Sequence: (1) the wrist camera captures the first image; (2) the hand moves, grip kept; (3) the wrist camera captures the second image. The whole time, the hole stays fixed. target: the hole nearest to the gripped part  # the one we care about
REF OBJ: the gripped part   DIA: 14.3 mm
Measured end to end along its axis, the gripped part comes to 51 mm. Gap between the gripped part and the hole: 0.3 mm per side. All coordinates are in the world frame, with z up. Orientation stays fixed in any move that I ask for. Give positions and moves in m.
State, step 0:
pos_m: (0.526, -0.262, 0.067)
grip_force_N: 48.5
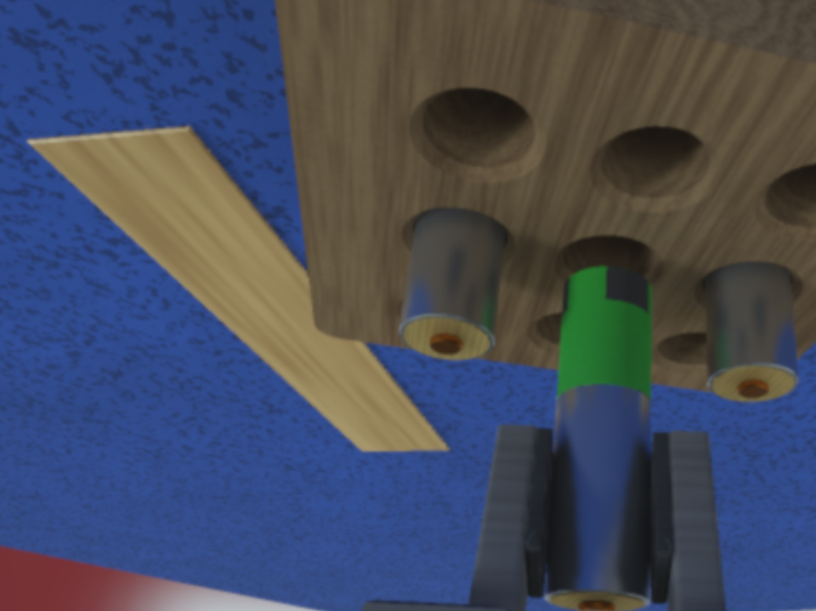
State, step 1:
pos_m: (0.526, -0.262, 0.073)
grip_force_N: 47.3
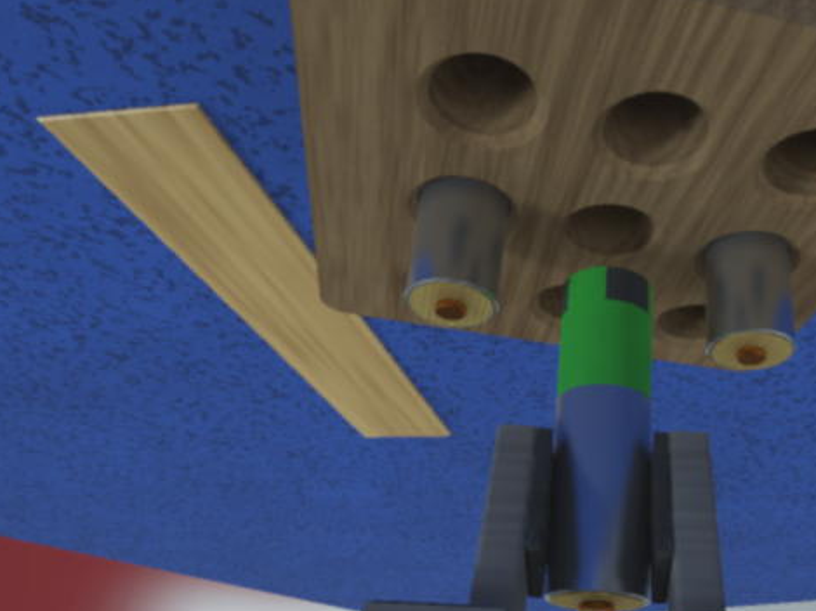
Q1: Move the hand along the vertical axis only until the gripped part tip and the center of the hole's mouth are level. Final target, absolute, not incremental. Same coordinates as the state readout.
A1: (0.526, -0.262, 0.063)

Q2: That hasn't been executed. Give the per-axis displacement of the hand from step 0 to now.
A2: (0.000, 0.000, 0.006)

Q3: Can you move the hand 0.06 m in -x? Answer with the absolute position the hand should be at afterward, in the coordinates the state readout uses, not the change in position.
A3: (0.466, -0.262, 0.073)
